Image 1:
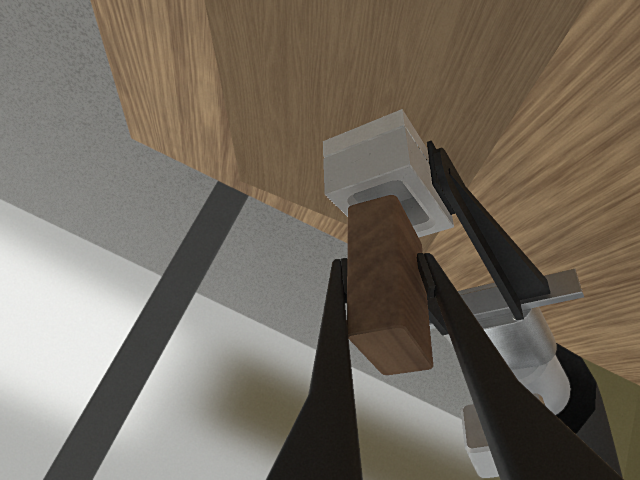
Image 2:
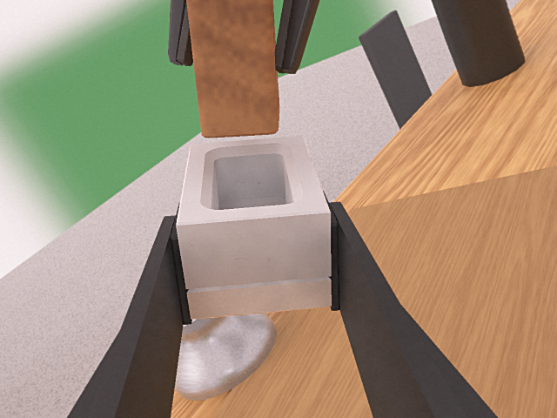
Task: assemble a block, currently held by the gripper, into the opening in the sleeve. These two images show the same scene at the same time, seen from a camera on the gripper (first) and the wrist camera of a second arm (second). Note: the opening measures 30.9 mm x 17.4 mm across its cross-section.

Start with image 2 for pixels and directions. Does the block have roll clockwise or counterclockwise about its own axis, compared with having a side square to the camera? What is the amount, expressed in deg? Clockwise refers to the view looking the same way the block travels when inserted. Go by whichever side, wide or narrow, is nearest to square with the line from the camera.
5 degrees clockwise
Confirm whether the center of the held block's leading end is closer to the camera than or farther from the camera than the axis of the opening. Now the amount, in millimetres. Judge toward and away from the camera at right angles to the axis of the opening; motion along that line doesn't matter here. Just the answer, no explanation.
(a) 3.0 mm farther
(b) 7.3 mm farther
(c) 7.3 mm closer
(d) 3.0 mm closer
b
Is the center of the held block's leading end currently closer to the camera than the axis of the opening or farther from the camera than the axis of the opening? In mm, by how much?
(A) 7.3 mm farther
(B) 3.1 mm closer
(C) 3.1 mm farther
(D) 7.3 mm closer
A
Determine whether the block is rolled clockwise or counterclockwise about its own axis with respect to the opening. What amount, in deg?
5 degrees clockwise
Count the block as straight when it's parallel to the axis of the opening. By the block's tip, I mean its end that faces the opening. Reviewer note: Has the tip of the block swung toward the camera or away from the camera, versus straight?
The tip has swung 7° toward the camera.
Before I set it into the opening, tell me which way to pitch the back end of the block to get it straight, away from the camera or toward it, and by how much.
Toward the camera by 7°
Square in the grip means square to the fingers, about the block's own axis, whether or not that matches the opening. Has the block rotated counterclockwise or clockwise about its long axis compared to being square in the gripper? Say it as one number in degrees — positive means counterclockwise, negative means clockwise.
22
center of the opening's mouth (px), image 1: (393, 212)
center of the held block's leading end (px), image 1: (386, 226)
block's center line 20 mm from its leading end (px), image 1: (388, 278)
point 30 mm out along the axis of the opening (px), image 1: (402, 291)
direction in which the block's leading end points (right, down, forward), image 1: [0.04, -0.80, 0.59]
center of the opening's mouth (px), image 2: (249, 172)
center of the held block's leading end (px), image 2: (244, 122)
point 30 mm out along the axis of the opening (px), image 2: (238, 36)
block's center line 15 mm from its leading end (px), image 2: (238, 55)
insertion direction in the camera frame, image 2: [0.05, 0.88, 0.46]
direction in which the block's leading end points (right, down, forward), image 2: [0.06, 0.94, 0.35]
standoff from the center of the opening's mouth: 9.4 mm
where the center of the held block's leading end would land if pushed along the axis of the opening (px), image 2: (247, 160)
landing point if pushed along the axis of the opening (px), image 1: (383, 202)
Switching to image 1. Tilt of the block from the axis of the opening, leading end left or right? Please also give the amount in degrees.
3 degrees right
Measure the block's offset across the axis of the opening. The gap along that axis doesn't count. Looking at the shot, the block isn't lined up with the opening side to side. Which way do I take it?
Right
